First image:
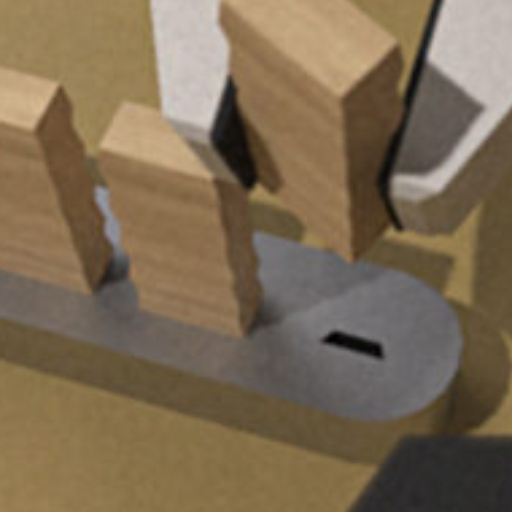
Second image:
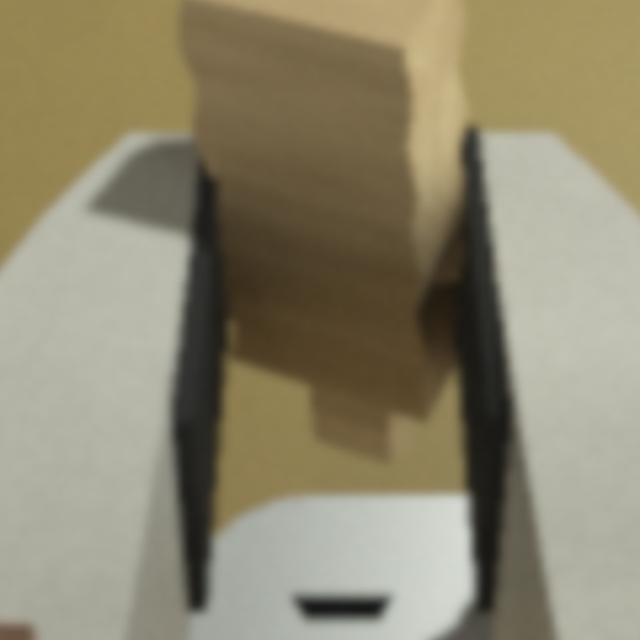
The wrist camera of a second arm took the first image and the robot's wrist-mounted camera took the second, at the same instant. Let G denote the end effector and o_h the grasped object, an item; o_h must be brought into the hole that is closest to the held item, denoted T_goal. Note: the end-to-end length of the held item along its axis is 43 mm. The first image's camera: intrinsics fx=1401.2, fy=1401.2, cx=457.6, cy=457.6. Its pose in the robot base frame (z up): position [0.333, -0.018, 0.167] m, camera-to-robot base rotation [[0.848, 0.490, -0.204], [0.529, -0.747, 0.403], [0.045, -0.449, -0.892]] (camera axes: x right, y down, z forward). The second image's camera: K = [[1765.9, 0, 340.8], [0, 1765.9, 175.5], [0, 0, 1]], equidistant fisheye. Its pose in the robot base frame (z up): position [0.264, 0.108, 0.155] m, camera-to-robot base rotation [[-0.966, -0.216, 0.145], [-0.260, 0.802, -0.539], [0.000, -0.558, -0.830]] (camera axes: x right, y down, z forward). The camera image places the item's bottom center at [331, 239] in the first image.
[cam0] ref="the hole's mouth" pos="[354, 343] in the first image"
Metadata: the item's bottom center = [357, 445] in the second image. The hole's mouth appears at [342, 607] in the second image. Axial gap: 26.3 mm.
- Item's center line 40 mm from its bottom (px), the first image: [310, 39]
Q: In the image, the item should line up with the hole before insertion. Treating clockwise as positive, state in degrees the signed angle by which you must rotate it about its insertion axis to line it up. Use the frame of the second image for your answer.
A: -24°
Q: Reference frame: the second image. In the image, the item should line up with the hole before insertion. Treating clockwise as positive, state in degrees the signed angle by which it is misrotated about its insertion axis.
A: +24°
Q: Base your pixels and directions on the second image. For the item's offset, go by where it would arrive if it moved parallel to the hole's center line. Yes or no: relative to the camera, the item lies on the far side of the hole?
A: Yes
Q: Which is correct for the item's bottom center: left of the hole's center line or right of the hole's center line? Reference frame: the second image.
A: Right
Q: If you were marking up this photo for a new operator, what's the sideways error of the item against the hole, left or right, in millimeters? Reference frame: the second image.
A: Right, 1.1 mm
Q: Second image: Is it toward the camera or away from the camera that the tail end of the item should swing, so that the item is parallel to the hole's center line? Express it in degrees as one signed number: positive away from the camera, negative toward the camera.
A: -11
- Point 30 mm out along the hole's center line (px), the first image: [348, 200]
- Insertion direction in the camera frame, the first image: [-0.04, 0.45, 0.89]
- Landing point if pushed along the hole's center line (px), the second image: [355, 575]
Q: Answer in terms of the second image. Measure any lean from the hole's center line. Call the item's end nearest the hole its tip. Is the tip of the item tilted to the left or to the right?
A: The tip is tilted to the right.
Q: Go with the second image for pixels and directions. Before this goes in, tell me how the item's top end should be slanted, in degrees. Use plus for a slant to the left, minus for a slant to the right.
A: -3°
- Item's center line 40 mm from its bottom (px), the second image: [320, 20]
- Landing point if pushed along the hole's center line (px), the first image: [338, 360]
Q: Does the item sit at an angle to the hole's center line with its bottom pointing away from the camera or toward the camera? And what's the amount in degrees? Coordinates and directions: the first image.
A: Away, 11°
